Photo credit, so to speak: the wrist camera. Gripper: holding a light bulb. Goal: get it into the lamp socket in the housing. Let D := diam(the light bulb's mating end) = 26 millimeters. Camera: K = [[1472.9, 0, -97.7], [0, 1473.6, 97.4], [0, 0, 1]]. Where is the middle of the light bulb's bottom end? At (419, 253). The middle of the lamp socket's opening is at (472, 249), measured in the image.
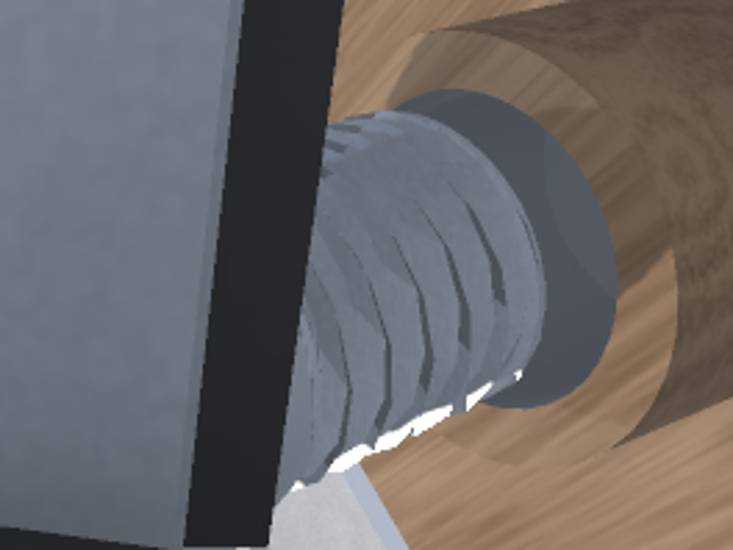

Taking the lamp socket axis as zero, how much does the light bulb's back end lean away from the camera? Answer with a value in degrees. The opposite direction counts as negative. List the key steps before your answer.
If it were straight, the light bulb would be seen about 46° from end-on
It's seen about 45° from end-on
Its back end leans 46 - 45 = 1° nearer to the camera, so its leading end points further from the camera
Answer: -1

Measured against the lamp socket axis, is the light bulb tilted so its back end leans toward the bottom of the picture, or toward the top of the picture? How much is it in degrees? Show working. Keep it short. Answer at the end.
Leading end at (419, 253)
10 mm back along its center line: (335, 286)
If it were straight, that would be at (330, 280)
The difference has a component of 6.7 px toward the bottom of the picture
At about 12.66 px/mm, that's 6.7 / 12.66 = 0.5 mm
Its back end leans asin(0.5 / 10) = 3° that way, so its leading end points toward the top of the picture
Answer: down, 3°

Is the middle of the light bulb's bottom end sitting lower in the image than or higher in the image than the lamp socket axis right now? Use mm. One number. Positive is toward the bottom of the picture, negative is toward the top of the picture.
-1.0

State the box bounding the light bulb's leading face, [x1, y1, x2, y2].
[315, 116, 542, 388]

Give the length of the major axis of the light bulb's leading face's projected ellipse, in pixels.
288 px

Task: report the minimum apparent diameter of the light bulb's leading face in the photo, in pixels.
206 px

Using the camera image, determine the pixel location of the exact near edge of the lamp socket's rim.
(601, 209)

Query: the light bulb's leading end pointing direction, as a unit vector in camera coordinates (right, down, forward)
[0.85, -0.22, 0.48]

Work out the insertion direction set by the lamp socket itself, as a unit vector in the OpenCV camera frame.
[0.88, -0.18, 0.45]

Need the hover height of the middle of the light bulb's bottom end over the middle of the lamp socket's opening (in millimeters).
4.6 mm

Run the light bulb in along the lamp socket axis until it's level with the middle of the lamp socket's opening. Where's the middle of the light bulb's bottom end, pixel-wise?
(458, 241)

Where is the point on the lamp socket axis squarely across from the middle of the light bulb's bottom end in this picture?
(433, 261)
